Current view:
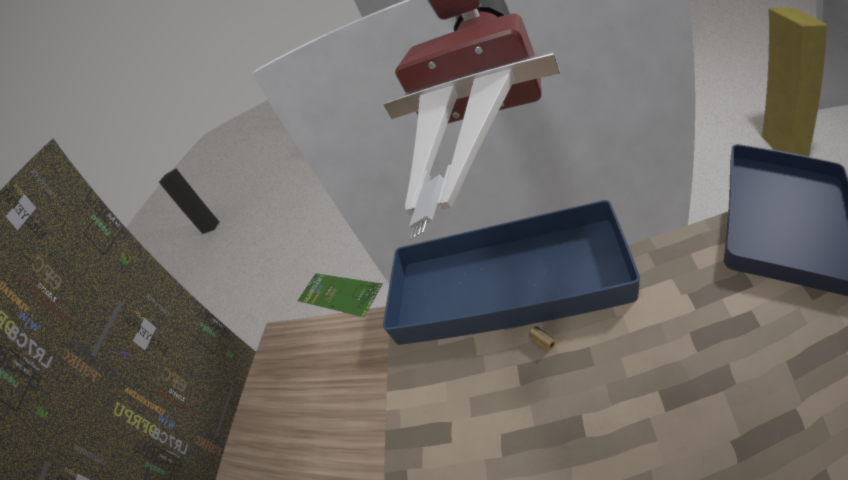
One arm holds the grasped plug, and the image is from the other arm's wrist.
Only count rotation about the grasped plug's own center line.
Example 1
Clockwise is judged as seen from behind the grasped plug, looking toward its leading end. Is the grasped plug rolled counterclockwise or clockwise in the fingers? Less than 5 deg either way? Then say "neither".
Clockwise
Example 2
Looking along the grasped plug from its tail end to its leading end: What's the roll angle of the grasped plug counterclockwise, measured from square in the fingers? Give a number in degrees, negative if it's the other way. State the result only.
-22
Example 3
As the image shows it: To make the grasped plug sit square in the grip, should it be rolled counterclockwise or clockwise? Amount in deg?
Clockwise, 22 deg
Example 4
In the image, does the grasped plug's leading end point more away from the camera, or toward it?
Toward
